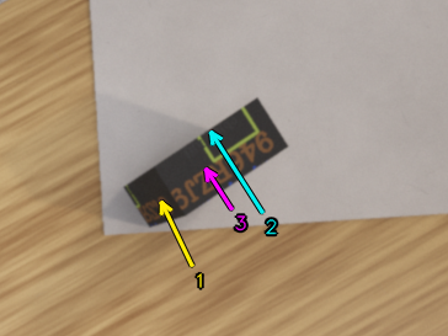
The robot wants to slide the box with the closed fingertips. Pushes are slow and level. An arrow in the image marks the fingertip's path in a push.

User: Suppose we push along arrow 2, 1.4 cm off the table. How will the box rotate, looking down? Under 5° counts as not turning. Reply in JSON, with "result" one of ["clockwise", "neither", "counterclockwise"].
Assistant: {"result": "counterclockwise"}
